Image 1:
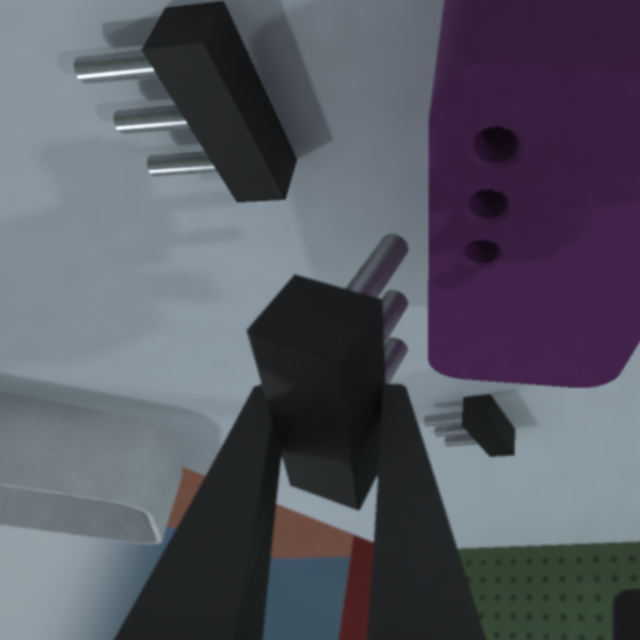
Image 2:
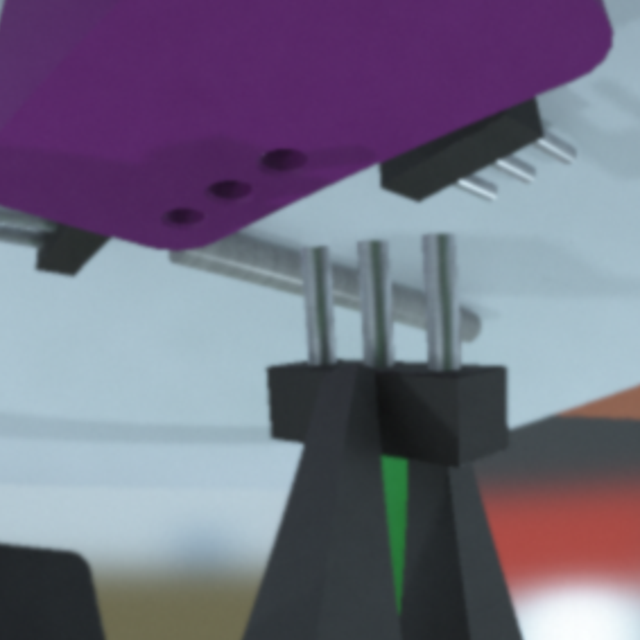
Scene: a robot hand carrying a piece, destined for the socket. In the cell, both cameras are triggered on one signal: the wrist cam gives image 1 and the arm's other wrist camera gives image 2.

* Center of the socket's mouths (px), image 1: [488, 207]
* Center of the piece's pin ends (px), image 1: [396, 300]
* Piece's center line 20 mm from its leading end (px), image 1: [345, 379]
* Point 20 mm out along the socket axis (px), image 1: [483, 309]
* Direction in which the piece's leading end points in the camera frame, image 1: [0.34, -0.67, 0.66]
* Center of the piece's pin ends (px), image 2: [372, 240]
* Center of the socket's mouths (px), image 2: [230, 193]
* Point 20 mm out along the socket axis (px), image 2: [229, 313]
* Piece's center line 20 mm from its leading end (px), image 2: [379, 372]
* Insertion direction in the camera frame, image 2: [-0.01, -0.99, 0.17]
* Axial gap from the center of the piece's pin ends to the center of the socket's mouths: 9 mm
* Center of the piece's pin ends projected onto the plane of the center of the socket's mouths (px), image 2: [369, 188]
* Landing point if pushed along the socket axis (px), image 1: [401, 260]
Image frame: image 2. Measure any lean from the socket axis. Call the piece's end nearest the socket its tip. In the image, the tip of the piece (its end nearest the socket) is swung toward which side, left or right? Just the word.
left
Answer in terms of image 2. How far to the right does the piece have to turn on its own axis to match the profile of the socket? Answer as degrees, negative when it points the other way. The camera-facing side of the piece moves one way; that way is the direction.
2
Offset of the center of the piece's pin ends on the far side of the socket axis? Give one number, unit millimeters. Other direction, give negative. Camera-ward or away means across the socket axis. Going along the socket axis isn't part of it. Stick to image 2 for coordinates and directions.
0
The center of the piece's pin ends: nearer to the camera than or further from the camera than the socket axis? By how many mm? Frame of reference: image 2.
0 mm
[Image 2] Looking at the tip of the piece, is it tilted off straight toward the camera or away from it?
Toward
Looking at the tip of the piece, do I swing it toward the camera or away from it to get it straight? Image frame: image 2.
Away
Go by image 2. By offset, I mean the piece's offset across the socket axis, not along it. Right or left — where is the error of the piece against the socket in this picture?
Right
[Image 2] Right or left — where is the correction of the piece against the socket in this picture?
Left
